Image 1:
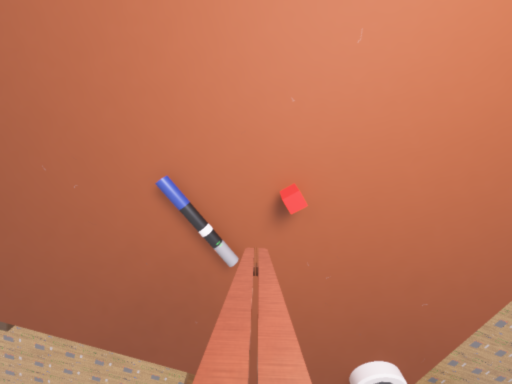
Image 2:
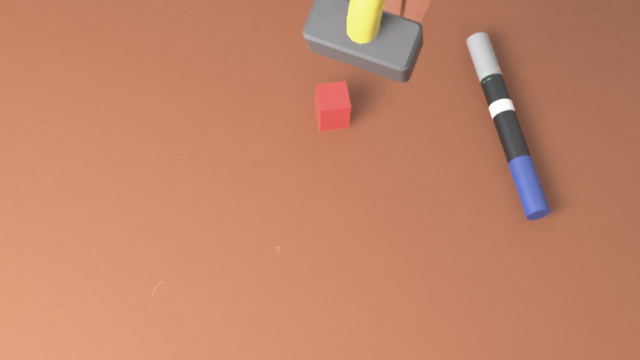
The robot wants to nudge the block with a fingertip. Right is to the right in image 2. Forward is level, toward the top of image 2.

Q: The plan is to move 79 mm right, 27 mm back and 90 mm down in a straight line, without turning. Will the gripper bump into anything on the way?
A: No
